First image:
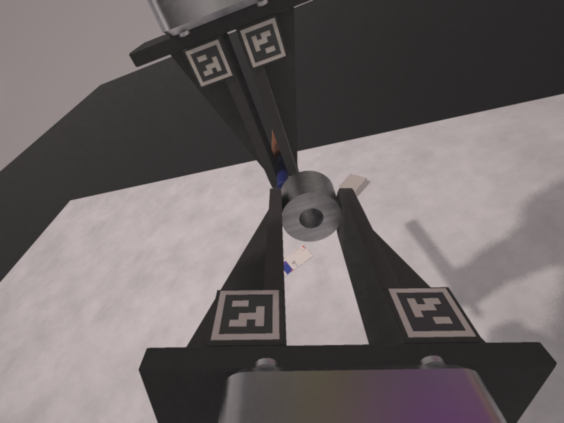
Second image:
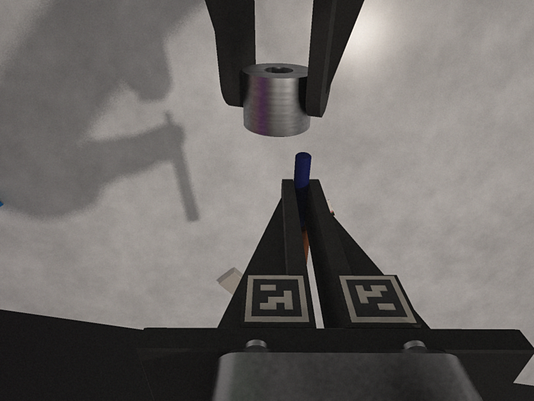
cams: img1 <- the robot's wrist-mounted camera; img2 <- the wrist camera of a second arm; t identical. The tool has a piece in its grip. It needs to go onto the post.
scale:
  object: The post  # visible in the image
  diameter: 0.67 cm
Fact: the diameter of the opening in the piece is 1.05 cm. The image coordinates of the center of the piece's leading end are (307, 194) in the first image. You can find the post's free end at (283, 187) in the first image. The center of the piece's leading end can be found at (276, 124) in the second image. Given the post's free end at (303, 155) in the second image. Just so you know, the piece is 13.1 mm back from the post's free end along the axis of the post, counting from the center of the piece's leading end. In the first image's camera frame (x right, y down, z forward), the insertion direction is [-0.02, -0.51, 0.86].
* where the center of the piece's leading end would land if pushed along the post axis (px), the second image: (276, 154)
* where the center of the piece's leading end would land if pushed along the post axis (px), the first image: (305, 182)
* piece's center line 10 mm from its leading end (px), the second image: (277, 98)
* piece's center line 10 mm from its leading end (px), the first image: (309, 205)
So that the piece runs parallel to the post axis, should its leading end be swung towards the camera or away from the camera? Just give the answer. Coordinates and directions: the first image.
away
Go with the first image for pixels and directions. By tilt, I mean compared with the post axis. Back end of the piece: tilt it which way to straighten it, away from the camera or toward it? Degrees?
Toward the camera, 3.8°
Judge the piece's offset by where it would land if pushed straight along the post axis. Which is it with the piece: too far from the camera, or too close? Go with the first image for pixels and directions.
Too close to the camera, 1.4 mm.
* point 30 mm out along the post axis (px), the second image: (309, 80)
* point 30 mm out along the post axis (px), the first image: (285, 218)
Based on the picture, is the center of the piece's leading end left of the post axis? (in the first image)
no
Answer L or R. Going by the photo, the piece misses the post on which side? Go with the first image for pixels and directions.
R
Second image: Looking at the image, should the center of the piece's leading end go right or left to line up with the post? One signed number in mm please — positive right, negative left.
11.3
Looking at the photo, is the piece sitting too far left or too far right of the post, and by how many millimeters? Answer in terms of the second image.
Too far left, 11.3 mm
